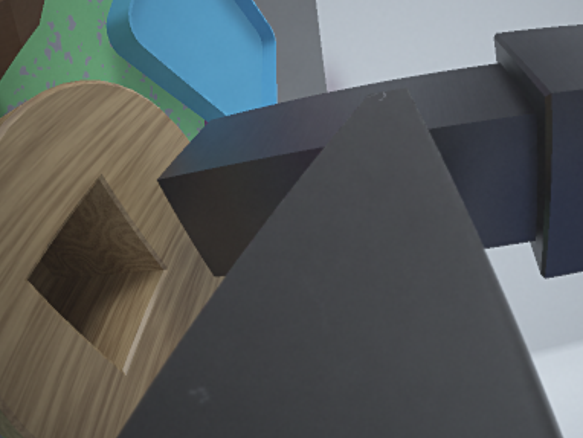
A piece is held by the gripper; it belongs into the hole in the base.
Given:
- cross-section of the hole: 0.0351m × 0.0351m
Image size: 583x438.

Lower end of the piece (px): (210, 195)
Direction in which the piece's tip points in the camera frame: [-0.98, 0.15, 0.15]
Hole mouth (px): (108, 274)
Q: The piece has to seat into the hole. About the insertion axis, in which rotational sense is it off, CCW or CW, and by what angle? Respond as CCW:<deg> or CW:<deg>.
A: CW:4
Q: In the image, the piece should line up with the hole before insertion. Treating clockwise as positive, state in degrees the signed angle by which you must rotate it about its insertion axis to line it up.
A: -4°
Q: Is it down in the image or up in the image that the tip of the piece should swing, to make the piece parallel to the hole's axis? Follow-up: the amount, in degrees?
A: 2 degrees down
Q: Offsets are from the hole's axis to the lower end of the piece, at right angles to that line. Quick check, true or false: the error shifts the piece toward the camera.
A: False
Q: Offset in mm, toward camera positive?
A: -33.3 mm
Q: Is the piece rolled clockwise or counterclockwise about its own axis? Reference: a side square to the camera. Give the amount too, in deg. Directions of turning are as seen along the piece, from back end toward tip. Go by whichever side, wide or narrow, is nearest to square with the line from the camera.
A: 31 degrees counterclockwise
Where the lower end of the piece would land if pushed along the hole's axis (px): (171, 203)
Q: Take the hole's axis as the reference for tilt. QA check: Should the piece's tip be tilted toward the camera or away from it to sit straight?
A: The tip should be tilted 2° toward the camera.
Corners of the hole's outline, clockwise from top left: (101, 178), (166, 269), (124, 370), (29, 279)
